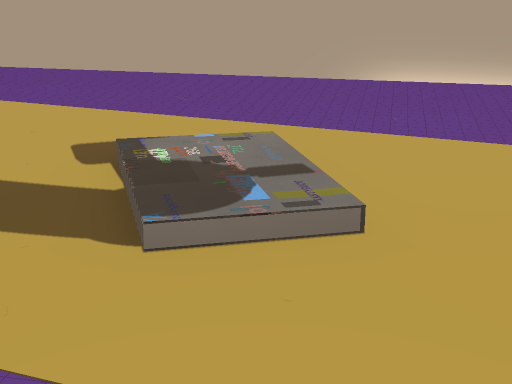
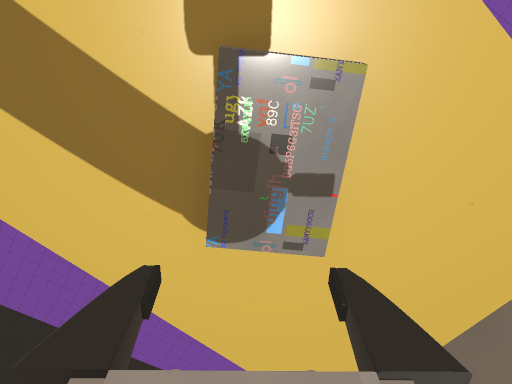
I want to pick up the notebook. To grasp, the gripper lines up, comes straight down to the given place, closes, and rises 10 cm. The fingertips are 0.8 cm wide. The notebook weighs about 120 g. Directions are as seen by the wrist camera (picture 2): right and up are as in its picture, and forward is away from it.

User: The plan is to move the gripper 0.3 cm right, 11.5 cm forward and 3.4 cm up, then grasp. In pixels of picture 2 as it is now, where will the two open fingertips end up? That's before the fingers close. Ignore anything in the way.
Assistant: (206, 189) and (301, 191)

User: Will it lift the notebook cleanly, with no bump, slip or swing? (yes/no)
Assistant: no

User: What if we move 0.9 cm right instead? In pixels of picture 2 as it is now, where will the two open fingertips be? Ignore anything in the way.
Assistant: (182, 272) and (350, 275)

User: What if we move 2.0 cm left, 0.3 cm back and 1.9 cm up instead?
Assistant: (107, 225) and (279, 228)

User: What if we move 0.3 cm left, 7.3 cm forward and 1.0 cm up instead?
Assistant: (187, 229) and (300, 230)

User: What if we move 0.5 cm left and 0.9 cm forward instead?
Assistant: (155, 268) and (313, 270)

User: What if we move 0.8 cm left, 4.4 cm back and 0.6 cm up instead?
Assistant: (92, 286) and (329, 289)

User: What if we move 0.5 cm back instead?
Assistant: (158, 275) and (331, 277)

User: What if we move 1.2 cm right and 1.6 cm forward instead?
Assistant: (197, 265) and (349, 267)
